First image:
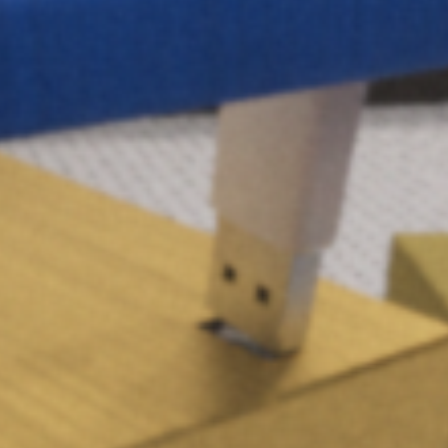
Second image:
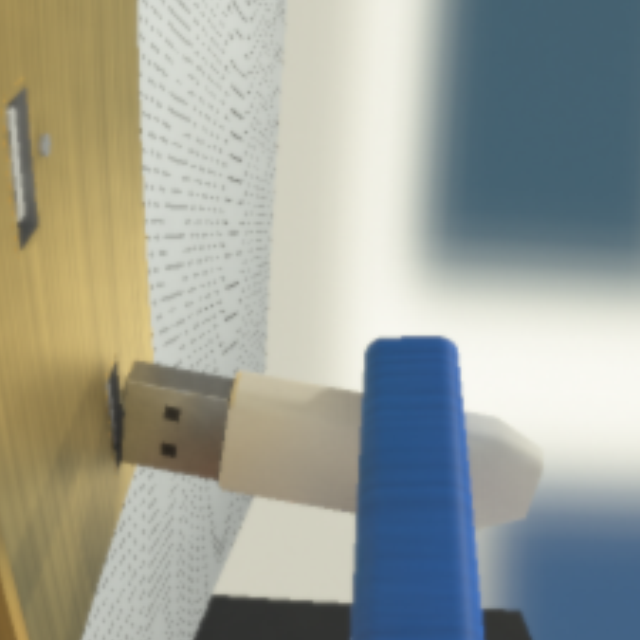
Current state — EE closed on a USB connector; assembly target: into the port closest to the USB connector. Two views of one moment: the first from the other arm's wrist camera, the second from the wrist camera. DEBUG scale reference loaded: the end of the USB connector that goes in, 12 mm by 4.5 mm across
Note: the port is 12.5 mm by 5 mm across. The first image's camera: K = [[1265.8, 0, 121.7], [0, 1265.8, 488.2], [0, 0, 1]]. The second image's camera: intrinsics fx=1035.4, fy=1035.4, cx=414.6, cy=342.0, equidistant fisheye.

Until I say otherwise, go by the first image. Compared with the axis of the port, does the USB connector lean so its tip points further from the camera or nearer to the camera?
further
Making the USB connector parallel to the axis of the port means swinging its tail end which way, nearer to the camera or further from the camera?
further
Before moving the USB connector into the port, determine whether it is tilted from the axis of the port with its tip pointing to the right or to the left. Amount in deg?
5 degrees left
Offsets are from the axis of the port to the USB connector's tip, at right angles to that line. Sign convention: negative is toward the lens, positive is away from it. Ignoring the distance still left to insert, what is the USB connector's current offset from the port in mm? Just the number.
0.6
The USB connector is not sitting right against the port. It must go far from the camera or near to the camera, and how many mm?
Near to the camera, by 0.6 mm.
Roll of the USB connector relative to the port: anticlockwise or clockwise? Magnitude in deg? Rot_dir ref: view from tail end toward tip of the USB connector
0 degrees
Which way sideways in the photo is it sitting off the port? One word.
right
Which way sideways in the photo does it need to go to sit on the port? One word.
left
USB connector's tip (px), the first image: (253, 327)
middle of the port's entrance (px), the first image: (246, 337)
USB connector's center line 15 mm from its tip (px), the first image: (275, 197)
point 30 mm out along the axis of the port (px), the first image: (262, 49)
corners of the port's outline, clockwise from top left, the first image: (191, 325), (225, 315), (303, 350), (268, 361)
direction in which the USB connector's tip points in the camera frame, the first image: [-0.08, 0.80, 0.59]
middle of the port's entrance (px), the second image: (116, 415)
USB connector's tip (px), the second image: (126, 411)
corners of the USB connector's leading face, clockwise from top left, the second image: (133, 358), (127, 440), (119, 463), (124, 380)
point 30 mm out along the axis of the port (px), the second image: (376, 431)
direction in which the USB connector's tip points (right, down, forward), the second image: [-0.98, -0.18, -0.11]
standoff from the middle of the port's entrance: 1.0 mm
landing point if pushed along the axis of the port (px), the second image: (118, 411)
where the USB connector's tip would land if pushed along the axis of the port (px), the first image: (253, 335)
